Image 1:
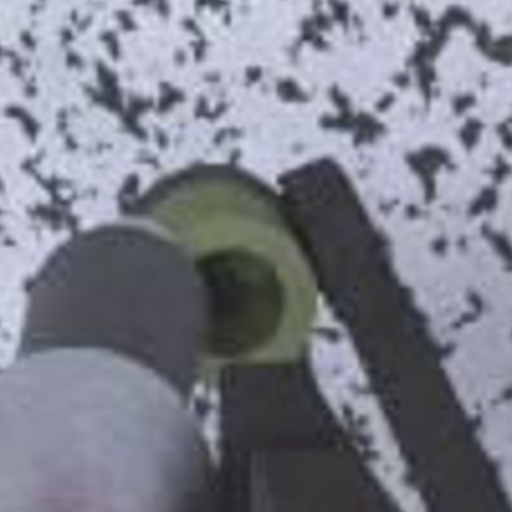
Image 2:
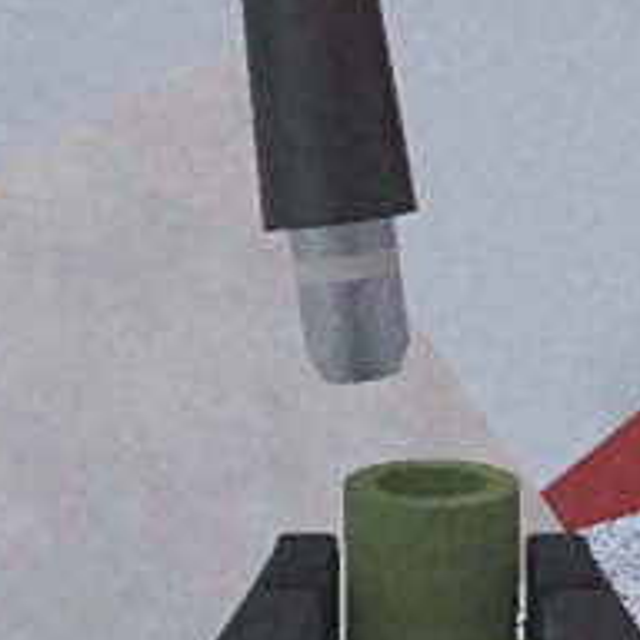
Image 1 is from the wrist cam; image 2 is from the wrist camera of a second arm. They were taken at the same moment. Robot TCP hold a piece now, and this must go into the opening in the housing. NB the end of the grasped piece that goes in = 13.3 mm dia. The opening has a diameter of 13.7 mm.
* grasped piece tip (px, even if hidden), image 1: (131, 264)
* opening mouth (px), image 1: (229, 303)
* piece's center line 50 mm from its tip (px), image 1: (95, 406)
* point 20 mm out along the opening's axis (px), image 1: (247, 349)
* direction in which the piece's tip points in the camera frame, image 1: [0.08, -0.16, 0.98]
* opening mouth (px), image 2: (432, 481)
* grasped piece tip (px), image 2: (361, 375)
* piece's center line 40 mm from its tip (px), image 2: (318, 57)
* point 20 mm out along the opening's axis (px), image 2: (432, 318)
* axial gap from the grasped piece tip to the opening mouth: 10.8 mm
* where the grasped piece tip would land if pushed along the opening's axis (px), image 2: (362, 457)
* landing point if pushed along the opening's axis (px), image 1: (126, 243)
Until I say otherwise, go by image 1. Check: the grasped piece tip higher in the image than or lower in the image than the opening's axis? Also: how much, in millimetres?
higher, 7.5 mm
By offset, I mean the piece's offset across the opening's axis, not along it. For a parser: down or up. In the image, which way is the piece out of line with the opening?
up
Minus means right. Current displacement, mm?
12.5 mm
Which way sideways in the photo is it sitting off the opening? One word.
left
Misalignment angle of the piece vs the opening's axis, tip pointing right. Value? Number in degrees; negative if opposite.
7
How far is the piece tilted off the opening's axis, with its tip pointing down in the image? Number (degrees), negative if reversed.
-1
